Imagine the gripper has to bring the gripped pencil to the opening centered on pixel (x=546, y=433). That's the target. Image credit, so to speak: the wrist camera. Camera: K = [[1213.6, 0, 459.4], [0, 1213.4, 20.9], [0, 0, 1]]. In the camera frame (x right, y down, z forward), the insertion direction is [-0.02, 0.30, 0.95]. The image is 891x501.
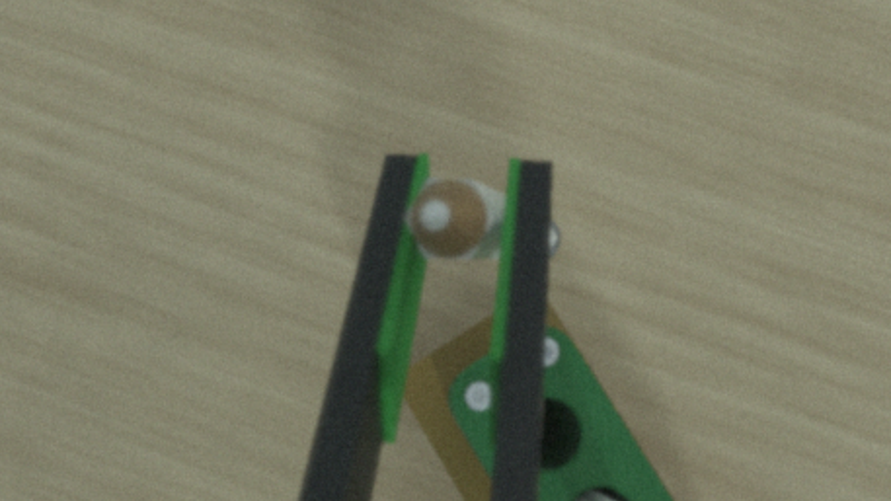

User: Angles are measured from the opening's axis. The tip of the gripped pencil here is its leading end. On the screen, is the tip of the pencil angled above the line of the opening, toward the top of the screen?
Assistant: Yes
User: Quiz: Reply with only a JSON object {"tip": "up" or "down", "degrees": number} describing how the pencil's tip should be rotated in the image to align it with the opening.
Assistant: {"tip": "down", "degrees": 6}
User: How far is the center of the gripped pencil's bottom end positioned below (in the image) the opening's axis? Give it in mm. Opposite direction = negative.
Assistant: -35.6
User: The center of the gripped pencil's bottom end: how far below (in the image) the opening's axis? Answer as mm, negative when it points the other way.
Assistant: -35.6
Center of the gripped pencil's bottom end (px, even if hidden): [537, 237]
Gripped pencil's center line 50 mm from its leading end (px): [510, 232]
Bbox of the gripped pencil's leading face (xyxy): [518, 218, 555, 257]
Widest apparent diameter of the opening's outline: 73 px
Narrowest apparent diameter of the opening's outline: 69 px
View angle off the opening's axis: 6°
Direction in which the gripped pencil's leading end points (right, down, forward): [0.14, 0.19, 0.97]
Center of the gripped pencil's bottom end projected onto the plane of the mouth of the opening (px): [536, 239]
